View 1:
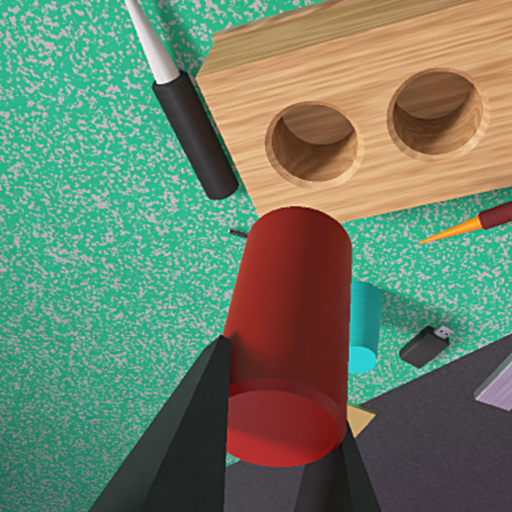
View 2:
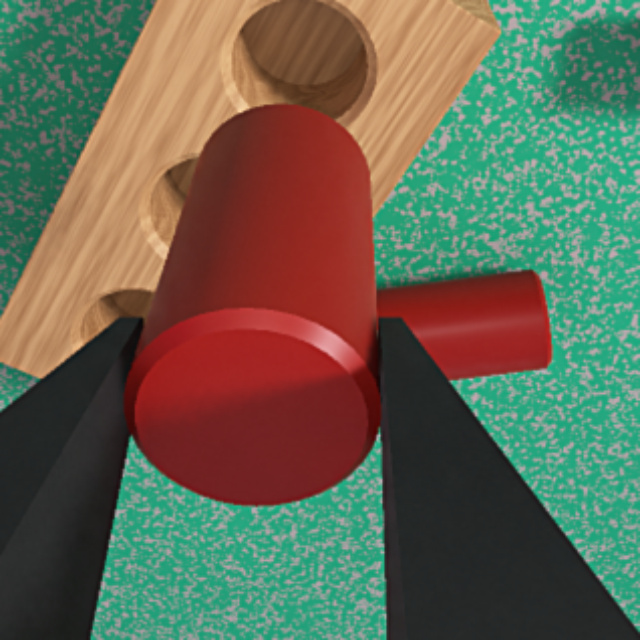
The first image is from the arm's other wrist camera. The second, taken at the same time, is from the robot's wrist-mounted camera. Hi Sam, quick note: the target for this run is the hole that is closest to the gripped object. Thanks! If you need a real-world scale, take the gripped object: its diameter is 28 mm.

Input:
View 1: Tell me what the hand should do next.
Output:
It's lined up and straight, so push it straight in.
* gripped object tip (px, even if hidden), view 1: (300, 246)
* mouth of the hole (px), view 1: (314, 147)
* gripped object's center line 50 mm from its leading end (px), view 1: (278, 400)
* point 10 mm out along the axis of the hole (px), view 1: (312, 163)
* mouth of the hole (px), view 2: (299, 69)
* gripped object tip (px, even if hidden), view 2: (284, 181)
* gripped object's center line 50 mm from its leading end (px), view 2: (257, 379)
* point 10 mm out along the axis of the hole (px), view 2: (296, 86)
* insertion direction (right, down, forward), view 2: [-0.01, -0.51, 0.86]
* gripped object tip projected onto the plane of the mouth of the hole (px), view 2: (299, 67)
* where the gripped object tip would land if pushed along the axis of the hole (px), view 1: (313, 148)
